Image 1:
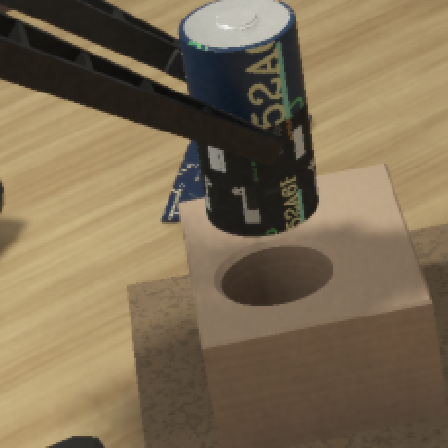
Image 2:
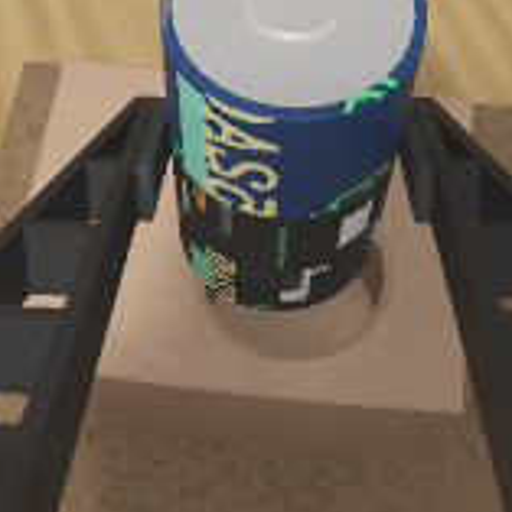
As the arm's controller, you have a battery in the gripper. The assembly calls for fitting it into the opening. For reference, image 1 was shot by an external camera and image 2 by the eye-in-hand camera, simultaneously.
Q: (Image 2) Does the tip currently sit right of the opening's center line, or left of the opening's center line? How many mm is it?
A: 3.0 mm left
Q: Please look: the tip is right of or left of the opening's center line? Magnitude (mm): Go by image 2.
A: 3.0 mm left
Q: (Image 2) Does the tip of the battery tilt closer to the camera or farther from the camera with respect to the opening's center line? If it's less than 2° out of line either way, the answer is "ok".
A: ok
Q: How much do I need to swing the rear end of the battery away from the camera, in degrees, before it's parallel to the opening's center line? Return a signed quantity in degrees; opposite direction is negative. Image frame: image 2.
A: -1
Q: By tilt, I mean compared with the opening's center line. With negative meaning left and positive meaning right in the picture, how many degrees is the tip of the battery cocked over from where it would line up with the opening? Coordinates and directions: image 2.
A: -2°
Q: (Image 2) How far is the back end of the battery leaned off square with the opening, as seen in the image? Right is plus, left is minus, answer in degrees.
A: 2°
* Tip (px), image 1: (263, 206)
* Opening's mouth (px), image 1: (276, 270)
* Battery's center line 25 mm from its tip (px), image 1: (252, 132)
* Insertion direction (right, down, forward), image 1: [0.11, 0.88, 0.47]
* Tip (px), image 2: (277, 222)
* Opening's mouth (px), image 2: (293, 267)
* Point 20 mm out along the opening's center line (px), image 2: (295, 223)
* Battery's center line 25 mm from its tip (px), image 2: (283, 149)
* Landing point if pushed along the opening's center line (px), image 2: (277, 267)
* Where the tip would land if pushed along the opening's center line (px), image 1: (273, 266)
